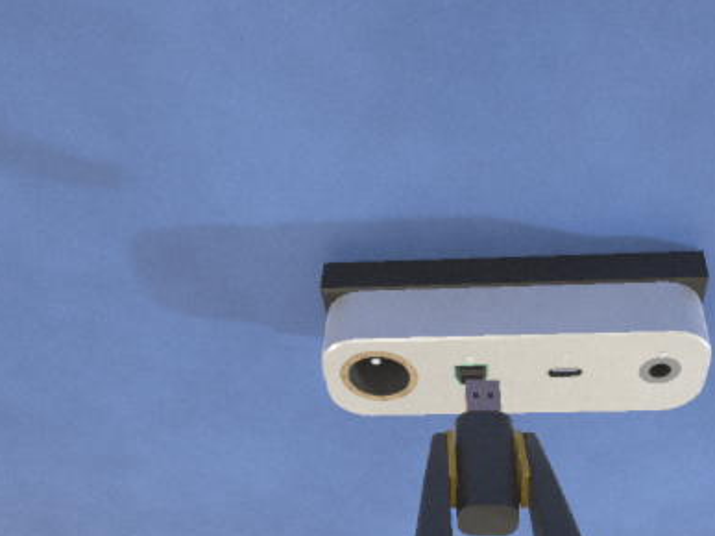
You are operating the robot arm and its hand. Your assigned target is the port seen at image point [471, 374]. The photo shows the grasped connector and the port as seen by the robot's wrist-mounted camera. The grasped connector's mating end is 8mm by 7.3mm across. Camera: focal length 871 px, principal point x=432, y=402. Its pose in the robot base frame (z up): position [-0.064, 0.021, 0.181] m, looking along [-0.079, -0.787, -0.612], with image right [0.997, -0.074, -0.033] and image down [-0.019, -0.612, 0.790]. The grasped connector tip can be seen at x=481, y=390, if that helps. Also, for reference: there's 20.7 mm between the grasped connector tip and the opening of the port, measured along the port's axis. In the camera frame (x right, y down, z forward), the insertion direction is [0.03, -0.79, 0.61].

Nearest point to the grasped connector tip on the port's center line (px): x=470, y=437
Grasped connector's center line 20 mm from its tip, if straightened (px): x=481, y=460
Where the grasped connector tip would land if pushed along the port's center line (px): x=481, y=326
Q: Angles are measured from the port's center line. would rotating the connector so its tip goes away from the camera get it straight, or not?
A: no
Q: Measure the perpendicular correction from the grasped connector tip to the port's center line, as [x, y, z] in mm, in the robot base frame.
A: [-3.4, -18.9, 0.0]
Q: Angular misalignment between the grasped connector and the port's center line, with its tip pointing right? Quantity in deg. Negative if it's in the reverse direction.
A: -2
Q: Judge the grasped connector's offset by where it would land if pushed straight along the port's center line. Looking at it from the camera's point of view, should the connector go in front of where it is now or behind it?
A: behind
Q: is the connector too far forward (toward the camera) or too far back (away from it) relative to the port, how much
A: too far forward, 19.0 mm
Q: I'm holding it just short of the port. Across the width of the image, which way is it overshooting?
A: To the right.
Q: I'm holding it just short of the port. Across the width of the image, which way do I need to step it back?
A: To the left.
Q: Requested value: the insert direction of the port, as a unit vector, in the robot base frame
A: [0.00, 0.00, -1.00]
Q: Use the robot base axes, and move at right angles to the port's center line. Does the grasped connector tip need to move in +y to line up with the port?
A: No
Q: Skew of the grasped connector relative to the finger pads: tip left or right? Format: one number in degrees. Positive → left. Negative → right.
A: -1
